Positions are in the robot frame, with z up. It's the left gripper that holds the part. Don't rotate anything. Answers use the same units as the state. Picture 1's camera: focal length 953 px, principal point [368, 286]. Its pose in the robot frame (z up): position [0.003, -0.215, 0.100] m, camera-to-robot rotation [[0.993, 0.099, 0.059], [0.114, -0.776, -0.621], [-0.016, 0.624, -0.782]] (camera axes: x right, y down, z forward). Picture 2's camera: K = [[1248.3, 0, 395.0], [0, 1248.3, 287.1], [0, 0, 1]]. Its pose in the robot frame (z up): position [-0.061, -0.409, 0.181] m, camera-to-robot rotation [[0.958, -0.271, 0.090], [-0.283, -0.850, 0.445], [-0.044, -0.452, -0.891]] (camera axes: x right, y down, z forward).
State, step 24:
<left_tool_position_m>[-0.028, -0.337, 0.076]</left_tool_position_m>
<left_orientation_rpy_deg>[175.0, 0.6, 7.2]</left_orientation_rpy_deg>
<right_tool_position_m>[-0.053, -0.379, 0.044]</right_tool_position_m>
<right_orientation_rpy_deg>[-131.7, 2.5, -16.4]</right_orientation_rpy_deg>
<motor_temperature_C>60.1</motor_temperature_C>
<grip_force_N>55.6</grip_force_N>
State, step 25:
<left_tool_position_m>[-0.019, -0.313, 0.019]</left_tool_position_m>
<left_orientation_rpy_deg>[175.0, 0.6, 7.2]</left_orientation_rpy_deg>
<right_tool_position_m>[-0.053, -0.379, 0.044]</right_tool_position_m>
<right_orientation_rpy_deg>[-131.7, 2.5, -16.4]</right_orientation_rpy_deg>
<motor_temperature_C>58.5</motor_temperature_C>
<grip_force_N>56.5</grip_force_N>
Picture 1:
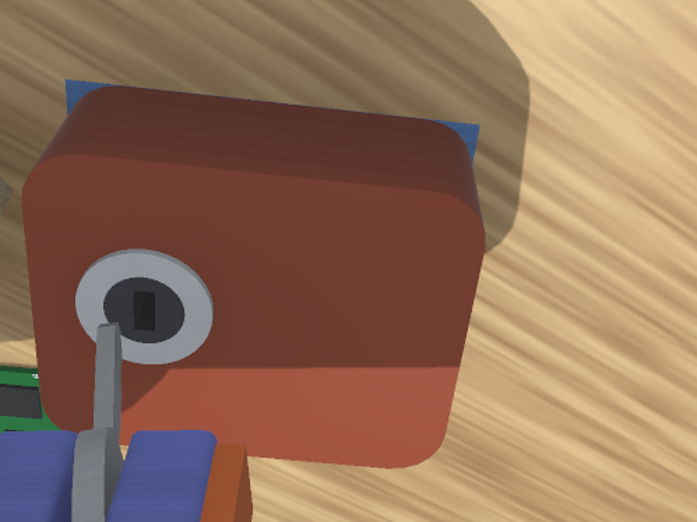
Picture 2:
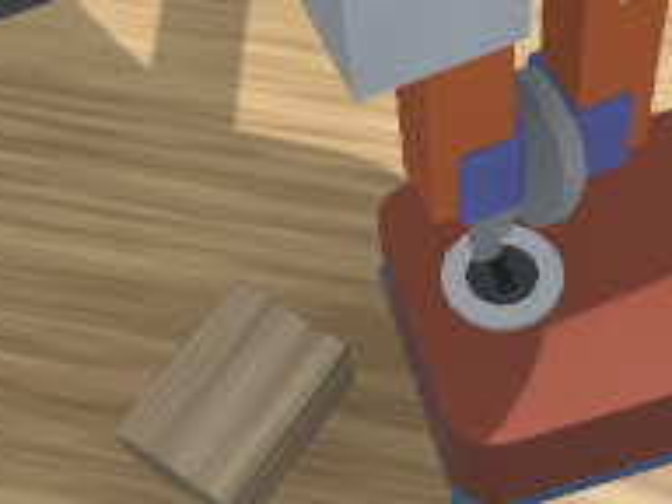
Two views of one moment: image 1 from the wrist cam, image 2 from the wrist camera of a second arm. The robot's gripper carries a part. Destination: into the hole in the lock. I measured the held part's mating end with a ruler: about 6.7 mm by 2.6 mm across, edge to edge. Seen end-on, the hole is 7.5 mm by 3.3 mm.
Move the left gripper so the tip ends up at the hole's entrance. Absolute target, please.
[-0.015, -0.315, 0.013]
